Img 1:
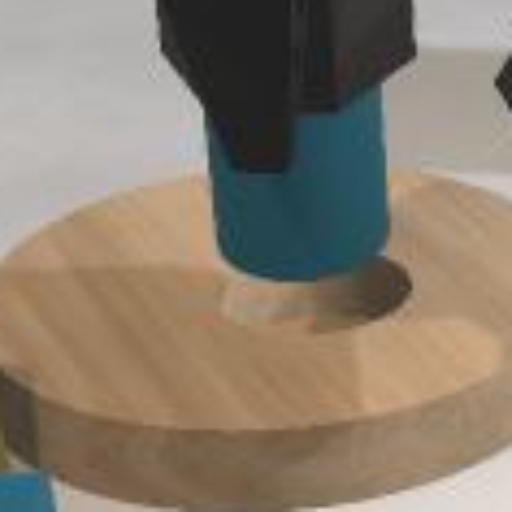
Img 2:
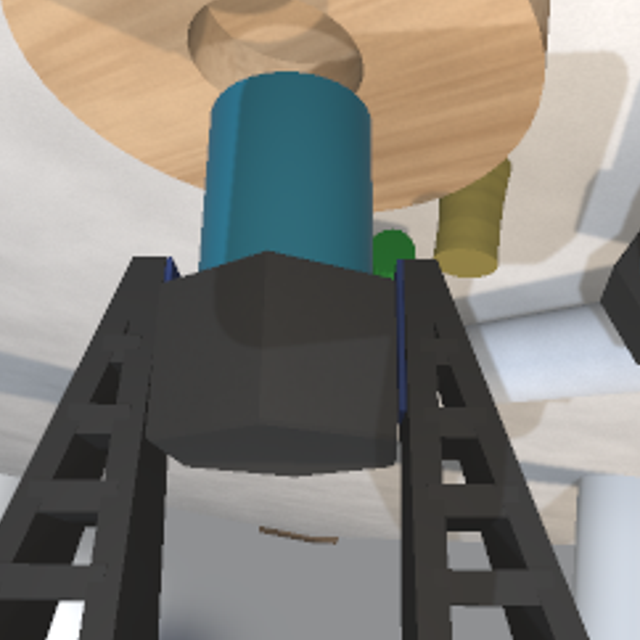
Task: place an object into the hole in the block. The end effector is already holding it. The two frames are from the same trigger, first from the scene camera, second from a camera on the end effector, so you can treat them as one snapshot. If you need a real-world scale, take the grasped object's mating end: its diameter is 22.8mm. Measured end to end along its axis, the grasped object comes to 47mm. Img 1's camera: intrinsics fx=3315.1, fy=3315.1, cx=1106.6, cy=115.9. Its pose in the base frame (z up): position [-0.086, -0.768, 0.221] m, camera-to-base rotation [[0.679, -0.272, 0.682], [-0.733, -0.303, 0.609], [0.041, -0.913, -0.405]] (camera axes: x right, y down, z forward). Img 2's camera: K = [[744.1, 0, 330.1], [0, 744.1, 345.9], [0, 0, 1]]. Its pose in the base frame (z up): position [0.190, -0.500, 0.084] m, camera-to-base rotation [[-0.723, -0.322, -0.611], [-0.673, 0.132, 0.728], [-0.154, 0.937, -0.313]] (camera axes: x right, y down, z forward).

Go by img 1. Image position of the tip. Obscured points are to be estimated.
[303, 233]
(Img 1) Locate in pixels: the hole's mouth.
[314, 290]
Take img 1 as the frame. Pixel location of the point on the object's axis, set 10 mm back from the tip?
[298, 171]
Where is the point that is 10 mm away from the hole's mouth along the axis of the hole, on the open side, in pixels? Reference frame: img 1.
[310, 224]
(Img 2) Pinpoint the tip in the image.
[291, 126]
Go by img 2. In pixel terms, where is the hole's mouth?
[275, 61]
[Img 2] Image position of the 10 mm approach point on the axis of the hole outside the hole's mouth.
[263, 118]
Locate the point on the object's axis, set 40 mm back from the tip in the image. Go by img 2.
[281, 398]
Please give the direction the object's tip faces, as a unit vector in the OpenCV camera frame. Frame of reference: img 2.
[0.01, -0.94, 0.34]
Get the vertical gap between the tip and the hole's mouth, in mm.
10.6 mm
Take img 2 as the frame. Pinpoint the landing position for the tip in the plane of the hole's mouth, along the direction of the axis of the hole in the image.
[303, 65]
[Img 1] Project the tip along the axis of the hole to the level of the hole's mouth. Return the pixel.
[308, 304]
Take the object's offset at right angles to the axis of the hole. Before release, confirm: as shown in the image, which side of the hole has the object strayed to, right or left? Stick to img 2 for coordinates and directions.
Right
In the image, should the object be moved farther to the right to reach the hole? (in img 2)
No
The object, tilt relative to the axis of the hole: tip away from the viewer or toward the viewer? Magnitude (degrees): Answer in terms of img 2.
Away, 3°
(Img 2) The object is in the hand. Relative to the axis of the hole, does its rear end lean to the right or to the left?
Right
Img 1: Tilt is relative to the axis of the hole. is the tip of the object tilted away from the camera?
yes
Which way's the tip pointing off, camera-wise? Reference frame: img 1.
Away from the camera.
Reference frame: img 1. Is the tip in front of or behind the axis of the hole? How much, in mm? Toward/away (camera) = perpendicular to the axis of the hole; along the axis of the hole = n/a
In front, 4.1 mm
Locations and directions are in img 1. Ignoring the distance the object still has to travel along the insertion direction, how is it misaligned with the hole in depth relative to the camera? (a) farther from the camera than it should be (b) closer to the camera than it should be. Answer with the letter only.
b
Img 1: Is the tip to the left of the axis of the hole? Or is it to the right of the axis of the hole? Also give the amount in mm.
Left, 1.0 mm
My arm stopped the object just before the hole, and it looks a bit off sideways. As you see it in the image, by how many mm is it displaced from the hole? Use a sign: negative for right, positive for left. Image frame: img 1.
+1.0 mm
